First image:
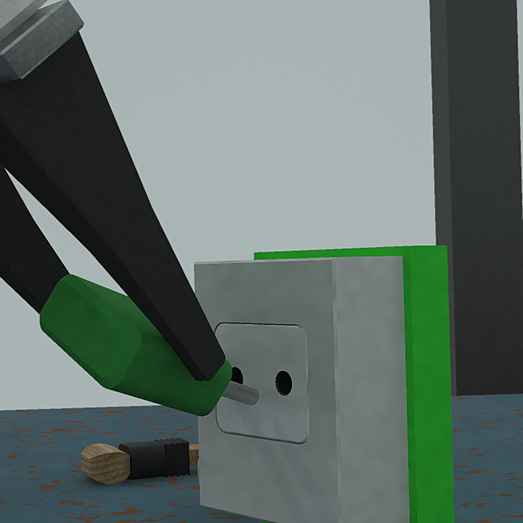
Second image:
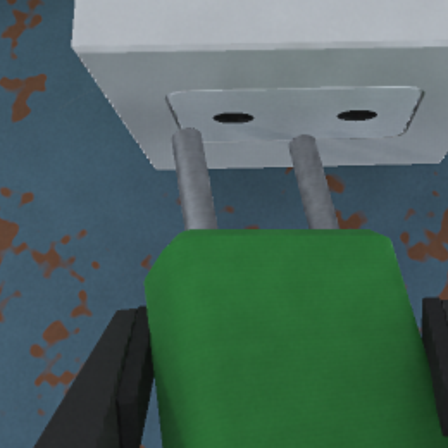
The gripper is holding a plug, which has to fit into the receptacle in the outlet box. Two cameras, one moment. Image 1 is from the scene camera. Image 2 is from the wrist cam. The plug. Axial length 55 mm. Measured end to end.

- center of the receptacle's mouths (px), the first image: (259, 380)
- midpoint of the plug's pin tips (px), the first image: (230, 379)
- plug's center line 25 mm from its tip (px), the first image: (168, 357)
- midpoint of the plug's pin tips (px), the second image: (245, 137)
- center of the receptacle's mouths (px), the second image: (295, 116)
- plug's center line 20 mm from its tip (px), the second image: (271, 259)
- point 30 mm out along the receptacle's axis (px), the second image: (299, 323)
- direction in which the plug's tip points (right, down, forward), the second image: [-0.23, -0.75, 0.62]
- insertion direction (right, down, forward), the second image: [-0.03, -0.93, 0.38]
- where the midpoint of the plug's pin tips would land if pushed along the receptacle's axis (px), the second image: (245, 117)
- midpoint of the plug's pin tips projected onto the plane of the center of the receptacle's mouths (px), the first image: (240, 378)
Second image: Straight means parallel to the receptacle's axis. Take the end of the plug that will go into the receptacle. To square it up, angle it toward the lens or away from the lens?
Toward the lens
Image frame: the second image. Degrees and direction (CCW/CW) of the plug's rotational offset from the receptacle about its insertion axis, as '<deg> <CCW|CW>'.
26 CW
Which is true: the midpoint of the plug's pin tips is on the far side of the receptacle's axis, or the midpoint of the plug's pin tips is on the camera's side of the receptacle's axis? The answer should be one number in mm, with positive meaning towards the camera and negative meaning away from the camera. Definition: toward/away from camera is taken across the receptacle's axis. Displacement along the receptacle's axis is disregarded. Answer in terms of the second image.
0.2
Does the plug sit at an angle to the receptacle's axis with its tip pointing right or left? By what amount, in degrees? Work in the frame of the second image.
11° left
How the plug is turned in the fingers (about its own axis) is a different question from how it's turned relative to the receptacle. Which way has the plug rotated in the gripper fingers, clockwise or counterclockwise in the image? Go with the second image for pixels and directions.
Clockwise
